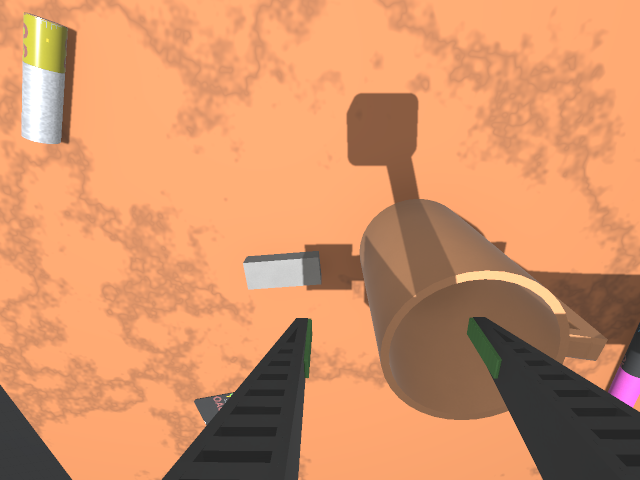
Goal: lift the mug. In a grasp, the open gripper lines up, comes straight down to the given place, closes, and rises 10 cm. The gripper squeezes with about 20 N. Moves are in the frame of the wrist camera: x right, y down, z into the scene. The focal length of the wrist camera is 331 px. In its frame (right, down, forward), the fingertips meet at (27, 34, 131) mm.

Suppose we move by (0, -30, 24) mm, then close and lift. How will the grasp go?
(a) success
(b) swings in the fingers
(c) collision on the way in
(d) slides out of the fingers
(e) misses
c

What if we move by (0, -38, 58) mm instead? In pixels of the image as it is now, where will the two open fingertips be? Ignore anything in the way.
(314, 233) and (421, 231)

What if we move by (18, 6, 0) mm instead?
(358, 340) and (514, 340)
